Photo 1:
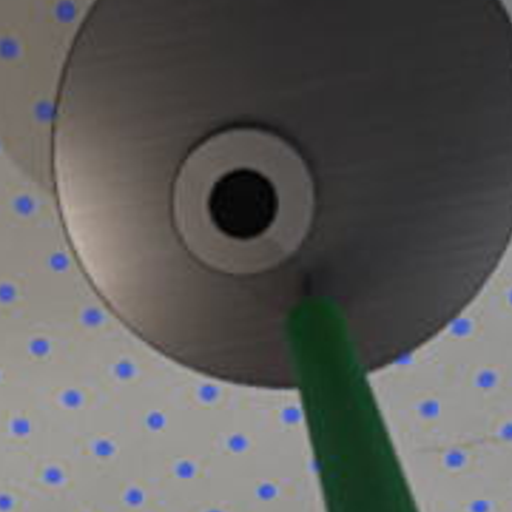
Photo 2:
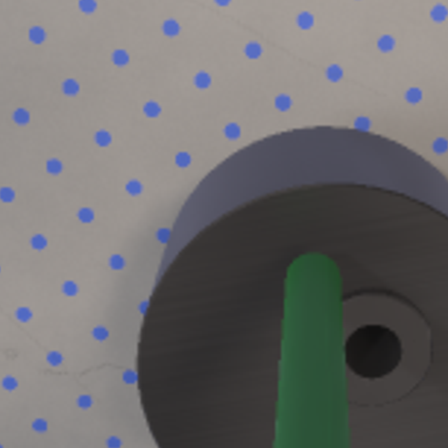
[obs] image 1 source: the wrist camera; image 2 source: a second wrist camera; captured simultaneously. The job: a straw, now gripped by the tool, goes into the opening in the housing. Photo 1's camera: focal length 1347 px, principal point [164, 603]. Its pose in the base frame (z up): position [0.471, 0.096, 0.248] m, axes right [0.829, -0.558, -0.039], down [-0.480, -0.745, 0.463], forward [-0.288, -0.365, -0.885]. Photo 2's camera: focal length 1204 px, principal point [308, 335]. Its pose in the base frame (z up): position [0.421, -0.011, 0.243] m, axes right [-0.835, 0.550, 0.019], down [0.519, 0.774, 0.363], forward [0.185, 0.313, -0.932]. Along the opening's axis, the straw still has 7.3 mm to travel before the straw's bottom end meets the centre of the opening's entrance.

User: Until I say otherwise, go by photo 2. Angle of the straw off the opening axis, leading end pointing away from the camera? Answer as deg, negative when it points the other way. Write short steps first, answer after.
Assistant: Leading end at [313, 278]
50 mm back along its center line: [312, 410]
If it were straight, that would be at [322, 408]
The difference has a component of 0.6 px away from the camera
At about 7.4 px/mm, that's 0.6 / 7.4 = 0.1 mm
Its tail end leans asin(0.1 / 50) = 0° that way
=> 0
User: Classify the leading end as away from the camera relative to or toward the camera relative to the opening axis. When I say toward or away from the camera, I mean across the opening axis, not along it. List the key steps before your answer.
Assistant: Leading end at [313, 278], opening at [372, 351]
Gap along the axis ≈ 7.3 mm
Pushed straight in, it lands at [312, 264]
Its miss has a component of 94.0 px toward the camera
Scale that way ≈ 5.53 px/mm
Offset = 94.0 / 5.53 = 17.0 mm
=> Toward
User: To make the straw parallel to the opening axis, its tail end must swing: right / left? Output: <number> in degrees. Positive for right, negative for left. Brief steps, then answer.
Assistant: Leading end at [313, 278]
50 mm back along its center line: [312, 410]
If it were straight, that would be at [322, 408]
The difference has a component of 10.3 px left
At about 8.12 px/mm, that's 10.3 / 8.12 = 1.3 mm
Its tail end leans asin(1.3 / 50) = 1° that way, so its leading end points right
=> +1
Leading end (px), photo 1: [314, 326]
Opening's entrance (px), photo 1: [243, 204]
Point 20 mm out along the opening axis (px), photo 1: [245, 235]
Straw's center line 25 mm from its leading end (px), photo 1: [331, 381]
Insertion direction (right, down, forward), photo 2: [-0.02, -0.36, 0.93]
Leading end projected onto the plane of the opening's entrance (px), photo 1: [311, 313]
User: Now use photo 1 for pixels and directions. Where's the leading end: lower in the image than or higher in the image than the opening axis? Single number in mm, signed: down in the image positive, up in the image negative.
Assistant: +15.6
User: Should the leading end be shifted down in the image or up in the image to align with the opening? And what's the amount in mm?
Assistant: 15.6 mm up
